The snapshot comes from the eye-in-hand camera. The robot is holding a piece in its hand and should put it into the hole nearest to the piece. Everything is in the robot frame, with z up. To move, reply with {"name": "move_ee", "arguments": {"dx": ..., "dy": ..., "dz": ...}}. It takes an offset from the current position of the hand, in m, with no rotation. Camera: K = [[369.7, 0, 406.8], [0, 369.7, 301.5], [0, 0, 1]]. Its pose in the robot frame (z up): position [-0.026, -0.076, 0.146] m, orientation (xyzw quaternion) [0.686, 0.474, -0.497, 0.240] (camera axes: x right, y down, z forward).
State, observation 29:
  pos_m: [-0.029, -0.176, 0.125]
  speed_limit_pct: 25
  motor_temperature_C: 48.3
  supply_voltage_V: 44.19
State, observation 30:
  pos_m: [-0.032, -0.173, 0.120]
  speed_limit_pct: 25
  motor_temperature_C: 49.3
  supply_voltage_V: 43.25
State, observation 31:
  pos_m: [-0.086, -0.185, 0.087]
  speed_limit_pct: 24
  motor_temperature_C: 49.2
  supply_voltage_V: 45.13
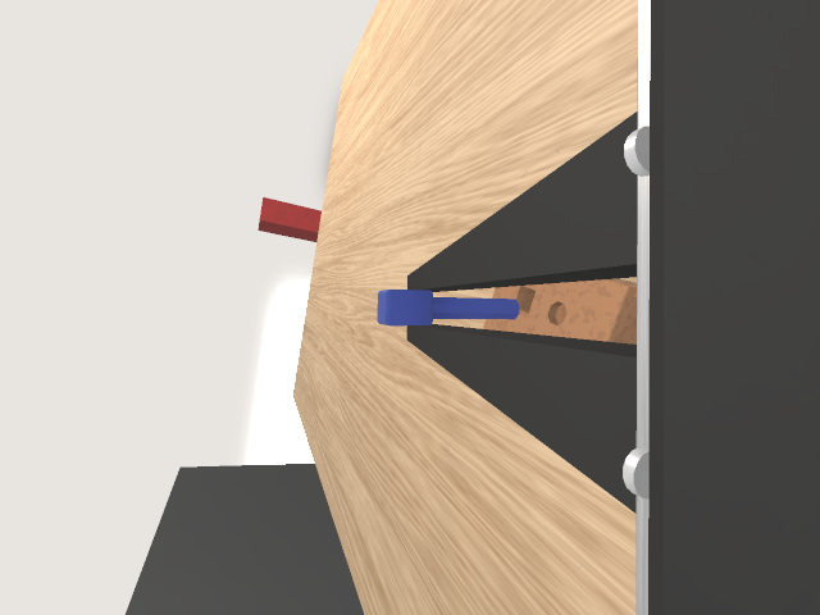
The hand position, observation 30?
[-0.032, -0.173, 0.120]
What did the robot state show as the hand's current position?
[-0.086, -0.185, 0.087]
